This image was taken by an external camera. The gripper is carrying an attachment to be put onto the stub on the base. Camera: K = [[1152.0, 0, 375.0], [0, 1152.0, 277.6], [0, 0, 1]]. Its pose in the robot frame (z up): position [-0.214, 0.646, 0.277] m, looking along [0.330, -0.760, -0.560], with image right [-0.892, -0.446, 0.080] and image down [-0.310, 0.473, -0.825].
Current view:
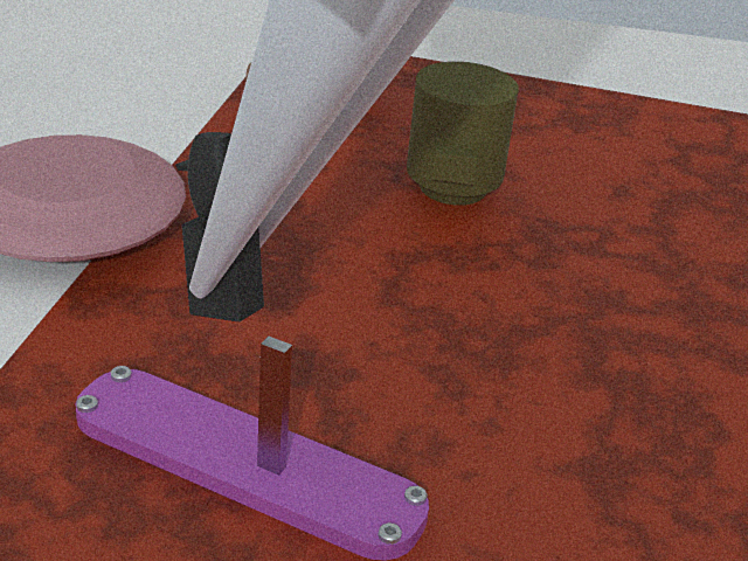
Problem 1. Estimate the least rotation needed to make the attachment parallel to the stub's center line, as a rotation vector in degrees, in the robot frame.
[-11, -13, 0]

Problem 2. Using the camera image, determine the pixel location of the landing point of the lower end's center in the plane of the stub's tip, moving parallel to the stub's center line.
[227, 325]

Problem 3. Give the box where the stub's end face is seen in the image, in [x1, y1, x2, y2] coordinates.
[260, 335, 292, 352]

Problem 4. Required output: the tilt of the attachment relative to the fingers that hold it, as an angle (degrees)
38°

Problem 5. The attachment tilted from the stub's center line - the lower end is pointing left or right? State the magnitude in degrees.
Right, 5°

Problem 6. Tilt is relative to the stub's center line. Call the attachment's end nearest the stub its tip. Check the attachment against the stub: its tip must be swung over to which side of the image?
Left

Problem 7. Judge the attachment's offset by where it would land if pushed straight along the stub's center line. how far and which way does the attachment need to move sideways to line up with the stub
13.0 mm right

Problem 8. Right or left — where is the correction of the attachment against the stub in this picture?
Right

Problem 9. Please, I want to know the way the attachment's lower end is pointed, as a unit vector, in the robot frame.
[-0.22, 0.19, -0.96]

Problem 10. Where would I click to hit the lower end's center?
[227, 310]

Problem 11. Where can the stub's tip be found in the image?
[276, 344]

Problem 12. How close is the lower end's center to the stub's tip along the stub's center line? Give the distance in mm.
4.7 mm

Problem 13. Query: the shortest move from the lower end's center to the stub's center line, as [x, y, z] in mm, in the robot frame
[-15.2, 0.1, 0.0]

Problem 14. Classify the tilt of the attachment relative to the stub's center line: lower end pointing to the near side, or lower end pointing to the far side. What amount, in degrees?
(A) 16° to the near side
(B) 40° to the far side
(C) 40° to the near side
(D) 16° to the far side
A

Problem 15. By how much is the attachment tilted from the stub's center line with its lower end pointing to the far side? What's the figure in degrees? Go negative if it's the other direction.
-16

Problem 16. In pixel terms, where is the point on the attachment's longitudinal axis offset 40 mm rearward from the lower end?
[215, 161]

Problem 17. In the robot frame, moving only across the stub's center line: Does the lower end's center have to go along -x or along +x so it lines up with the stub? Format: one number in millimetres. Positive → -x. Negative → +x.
15.2

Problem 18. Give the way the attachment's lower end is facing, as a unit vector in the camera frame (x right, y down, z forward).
[0.03, 0.95, 0.32]

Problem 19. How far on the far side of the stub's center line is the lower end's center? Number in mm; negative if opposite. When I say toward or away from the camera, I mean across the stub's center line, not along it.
7.8

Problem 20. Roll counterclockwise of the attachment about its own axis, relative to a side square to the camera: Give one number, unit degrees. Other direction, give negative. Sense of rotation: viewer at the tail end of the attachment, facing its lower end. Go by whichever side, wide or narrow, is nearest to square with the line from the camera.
-35
